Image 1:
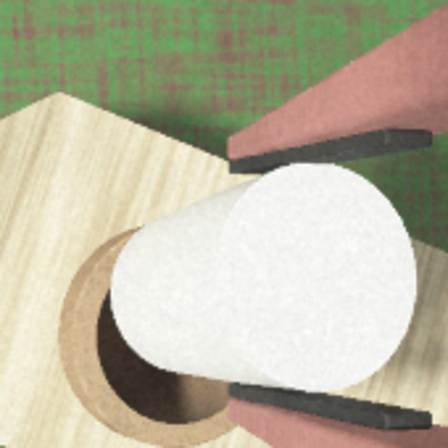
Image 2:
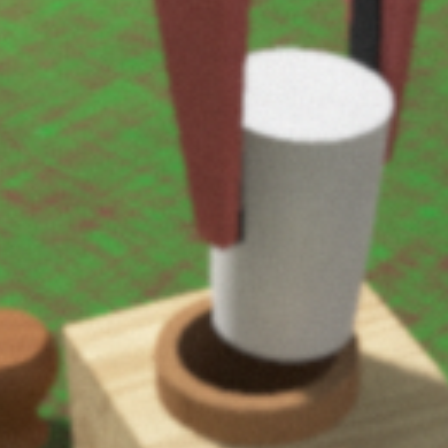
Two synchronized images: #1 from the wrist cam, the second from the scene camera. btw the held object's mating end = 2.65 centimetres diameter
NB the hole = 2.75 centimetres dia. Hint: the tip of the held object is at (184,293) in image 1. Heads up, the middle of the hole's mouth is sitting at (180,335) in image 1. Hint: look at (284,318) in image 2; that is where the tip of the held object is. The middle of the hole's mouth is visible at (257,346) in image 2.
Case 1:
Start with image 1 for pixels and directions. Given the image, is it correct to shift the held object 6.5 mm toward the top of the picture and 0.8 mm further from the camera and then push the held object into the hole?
Not yet. That move goes the wrong way. Swing the held object's back end 4° toward the bottom of the picture, pivoting on its leading end. Shift the held object 6.5 mm toward the bottom of the picture and 0.8 mm further from the camera. Then push it straight in.
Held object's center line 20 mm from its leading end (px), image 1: (243,286)
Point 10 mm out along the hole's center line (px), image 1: (206,338)
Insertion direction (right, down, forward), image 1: [-0.35, 0.00, 0.94]
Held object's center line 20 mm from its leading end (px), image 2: (292,213)
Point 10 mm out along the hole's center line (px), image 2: (257,296)
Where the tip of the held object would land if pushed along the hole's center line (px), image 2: (284,330)
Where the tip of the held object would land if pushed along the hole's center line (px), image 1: (179,293)
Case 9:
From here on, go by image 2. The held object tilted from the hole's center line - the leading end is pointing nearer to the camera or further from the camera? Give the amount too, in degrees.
1° nearer
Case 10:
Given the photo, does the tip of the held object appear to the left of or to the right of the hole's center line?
Right
